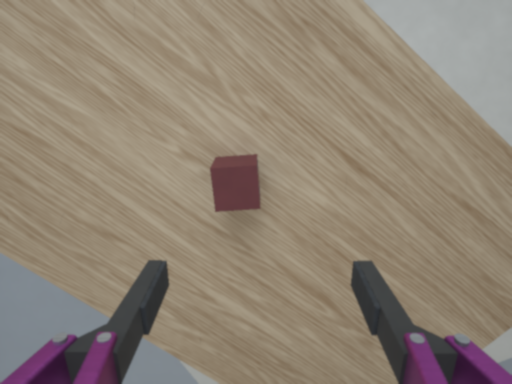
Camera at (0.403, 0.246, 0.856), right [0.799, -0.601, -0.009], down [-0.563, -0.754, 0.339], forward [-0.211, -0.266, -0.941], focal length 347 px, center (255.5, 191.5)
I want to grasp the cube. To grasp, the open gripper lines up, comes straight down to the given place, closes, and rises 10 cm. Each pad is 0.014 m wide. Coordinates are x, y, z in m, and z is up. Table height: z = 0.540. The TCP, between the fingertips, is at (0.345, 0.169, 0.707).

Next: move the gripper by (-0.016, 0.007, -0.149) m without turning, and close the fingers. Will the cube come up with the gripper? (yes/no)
yes
